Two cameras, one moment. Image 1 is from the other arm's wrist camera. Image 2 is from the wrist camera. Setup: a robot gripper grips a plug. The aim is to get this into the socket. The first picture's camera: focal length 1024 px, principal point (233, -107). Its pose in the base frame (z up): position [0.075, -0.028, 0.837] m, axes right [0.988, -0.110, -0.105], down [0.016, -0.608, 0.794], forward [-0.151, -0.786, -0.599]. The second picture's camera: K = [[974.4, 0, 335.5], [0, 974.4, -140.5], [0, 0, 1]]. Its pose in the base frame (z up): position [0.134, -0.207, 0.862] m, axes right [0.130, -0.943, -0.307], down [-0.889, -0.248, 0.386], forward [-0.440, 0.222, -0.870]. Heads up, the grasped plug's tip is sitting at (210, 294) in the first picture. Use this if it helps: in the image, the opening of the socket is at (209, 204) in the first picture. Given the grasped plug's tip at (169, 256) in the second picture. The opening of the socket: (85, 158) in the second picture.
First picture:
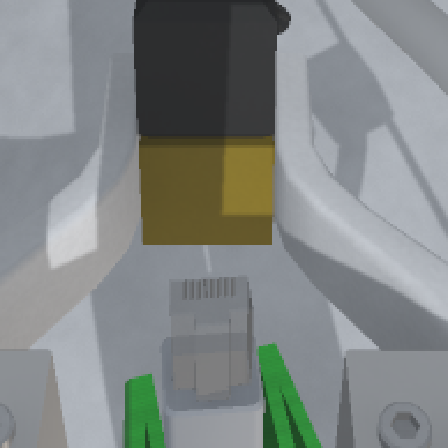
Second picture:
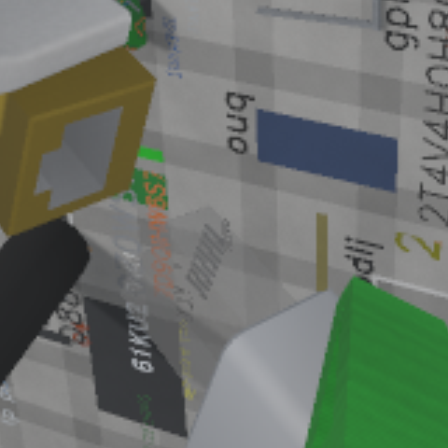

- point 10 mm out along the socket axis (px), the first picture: (209, 260)
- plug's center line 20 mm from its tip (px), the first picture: (211, 393)
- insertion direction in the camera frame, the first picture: [0.00, -0.91, -0.41]
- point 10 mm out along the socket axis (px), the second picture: (133, 216)
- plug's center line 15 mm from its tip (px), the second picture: (258, 364)
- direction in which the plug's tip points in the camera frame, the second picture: [-0.67, -0.45, 0.59]
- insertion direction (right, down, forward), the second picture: [-0.67, -0.44, 0.59]
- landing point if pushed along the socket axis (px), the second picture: (87, 157)
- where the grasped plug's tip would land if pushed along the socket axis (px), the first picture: (209, 203)
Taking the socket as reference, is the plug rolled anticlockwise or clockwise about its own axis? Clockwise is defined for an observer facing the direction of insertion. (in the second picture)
clockwise
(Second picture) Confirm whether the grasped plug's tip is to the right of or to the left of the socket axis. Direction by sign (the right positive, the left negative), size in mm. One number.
0.2
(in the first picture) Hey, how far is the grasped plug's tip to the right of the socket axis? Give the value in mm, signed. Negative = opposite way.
0.0
